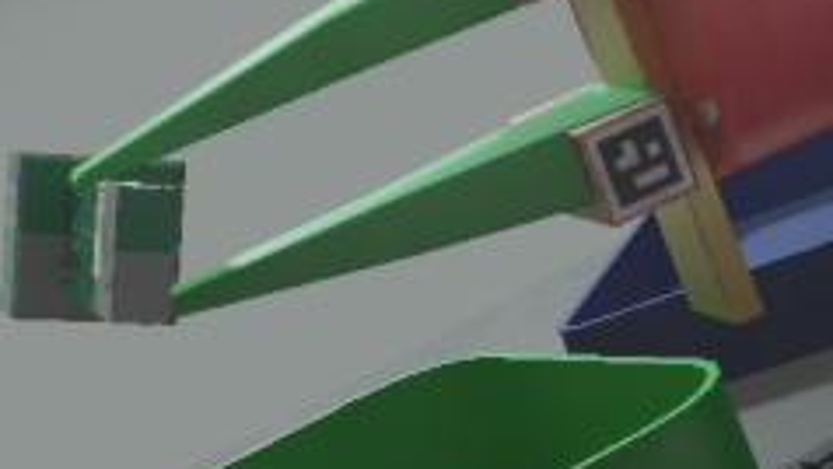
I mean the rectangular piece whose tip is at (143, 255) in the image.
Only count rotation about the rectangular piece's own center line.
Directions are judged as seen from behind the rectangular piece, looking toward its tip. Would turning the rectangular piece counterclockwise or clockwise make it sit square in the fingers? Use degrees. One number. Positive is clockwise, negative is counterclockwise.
27
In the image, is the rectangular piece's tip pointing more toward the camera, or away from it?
Toward
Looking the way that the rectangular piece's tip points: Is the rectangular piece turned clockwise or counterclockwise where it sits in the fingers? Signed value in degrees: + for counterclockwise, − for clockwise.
27
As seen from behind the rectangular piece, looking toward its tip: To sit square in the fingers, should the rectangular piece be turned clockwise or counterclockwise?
Clockwise
